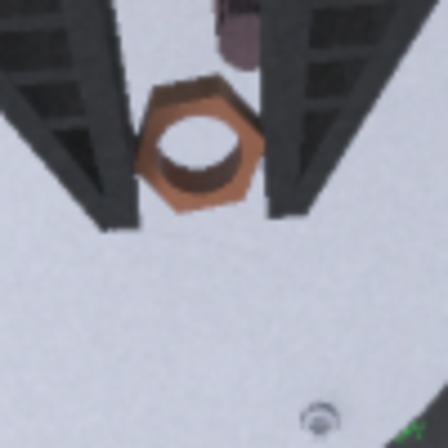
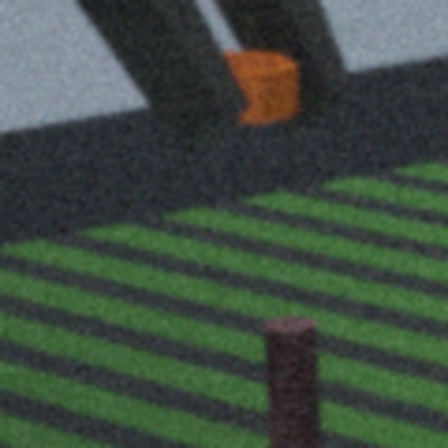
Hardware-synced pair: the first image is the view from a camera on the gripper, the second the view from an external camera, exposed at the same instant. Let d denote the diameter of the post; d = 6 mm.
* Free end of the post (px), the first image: (248, 43)
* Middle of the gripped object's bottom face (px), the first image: (197, 129)
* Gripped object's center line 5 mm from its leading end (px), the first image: (199, 155)
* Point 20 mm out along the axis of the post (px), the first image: (258, 112)
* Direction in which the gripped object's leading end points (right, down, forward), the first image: [-0.04, -0.35, 0.93]
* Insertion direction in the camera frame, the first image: [-0.03, -0.27, 0.96]
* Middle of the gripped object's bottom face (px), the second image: (242, 112)
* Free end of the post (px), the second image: (290, 322)
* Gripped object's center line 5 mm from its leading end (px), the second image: (242, 63)
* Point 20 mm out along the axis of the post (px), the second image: (281, 132)
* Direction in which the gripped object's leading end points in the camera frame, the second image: [-0.04, 0.95, 0.31]
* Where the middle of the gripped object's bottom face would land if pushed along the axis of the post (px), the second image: (252, 332)
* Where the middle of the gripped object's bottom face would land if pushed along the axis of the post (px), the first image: (192, 48)

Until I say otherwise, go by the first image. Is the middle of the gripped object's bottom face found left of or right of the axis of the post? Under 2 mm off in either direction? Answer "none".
Left

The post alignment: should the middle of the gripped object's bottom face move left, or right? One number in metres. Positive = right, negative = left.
0.0053

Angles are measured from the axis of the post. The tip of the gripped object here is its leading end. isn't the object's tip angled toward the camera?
yes

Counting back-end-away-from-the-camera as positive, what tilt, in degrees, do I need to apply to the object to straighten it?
-5 degrees
